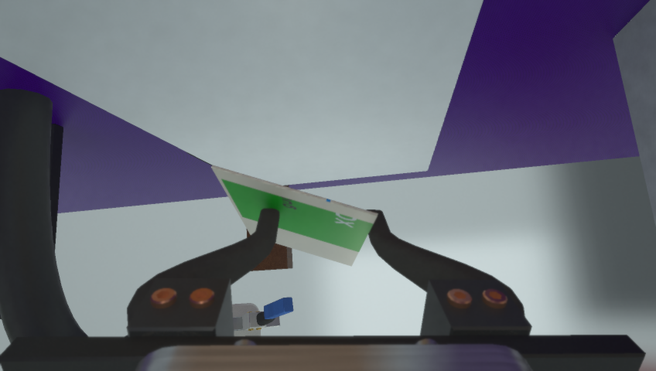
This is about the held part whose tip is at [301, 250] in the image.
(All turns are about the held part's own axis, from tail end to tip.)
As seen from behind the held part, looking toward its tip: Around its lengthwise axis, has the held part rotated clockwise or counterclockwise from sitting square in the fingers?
clockwise
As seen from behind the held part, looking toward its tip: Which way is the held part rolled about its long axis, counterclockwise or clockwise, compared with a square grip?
clockwise
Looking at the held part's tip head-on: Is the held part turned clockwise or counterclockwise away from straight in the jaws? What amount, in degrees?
17° counterclockwise
